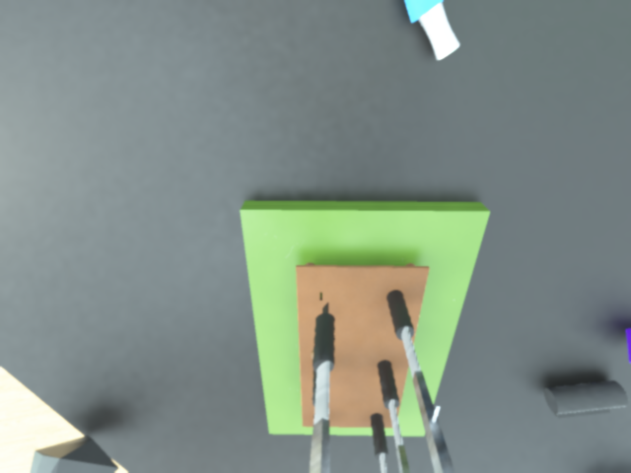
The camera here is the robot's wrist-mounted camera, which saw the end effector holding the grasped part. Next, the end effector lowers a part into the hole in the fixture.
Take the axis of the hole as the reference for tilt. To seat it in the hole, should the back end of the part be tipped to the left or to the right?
right
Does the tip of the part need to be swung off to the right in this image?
No.
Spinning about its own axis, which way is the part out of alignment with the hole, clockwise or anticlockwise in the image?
It's out clockwise.
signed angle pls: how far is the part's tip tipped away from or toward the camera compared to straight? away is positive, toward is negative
-2.1°
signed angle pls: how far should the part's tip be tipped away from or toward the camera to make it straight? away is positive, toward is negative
+2.1°
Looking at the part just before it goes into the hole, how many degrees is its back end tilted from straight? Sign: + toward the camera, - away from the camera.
-2.1°
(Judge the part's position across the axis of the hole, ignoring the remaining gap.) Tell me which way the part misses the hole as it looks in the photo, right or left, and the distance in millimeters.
Right, 1.9 millimeters
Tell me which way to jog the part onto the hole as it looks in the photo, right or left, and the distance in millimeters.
Left, 1.9 millimeters
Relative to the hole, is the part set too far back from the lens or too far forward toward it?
Too far forward toward the lens, 2.8 mm.
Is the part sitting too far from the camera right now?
No
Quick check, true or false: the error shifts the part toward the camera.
True
